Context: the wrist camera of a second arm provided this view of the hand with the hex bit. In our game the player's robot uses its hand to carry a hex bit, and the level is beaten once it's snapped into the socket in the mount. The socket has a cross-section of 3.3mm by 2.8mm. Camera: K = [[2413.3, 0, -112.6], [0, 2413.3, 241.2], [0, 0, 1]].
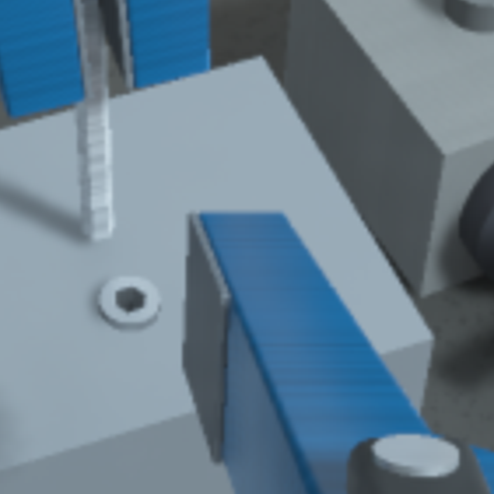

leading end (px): [98, 230]
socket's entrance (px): [130, 299]
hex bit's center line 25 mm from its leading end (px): [88, 40]
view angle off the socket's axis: 39 degrees
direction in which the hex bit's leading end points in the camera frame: [0.10, 0.65, 0.75]
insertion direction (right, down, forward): [0.06, 0.65, 0.76]

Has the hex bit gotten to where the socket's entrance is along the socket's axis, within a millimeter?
yes
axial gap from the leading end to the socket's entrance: 0.2 mm
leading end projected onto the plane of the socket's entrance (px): [98, 231]

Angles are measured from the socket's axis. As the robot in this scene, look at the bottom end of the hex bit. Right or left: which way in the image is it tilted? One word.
right

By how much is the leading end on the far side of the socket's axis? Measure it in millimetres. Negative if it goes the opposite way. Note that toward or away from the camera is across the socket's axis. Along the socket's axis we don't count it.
+8.2

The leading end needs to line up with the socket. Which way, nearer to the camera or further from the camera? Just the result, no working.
nearer

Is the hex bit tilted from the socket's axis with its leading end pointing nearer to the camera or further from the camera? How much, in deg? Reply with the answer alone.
nearer, 1 degree

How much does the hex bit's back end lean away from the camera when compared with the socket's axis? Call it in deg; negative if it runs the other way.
+1

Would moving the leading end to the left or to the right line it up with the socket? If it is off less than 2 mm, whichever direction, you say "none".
right

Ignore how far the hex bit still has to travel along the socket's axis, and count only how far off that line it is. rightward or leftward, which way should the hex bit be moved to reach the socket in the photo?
rightward

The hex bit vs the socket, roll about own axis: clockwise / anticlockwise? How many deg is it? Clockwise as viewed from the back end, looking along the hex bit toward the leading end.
Can't tell exactly from this view: probably between 18 degrees clockwise and 15 degrees anticlockwise. I'd look again from closer, or from another side.
